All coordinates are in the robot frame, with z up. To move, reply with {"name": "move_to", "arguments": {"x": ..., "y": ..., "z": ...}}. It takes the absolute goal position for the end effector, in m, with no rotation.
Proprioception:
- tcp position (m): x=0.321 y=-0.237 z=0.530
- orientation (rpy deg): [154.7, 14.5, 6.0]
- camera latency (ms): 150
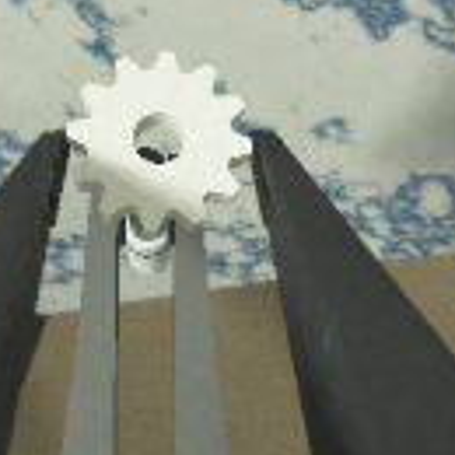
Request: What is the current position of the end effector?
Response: x=0.321 y=-0.237 z=0.530

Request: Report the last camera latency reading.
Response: 150 ms
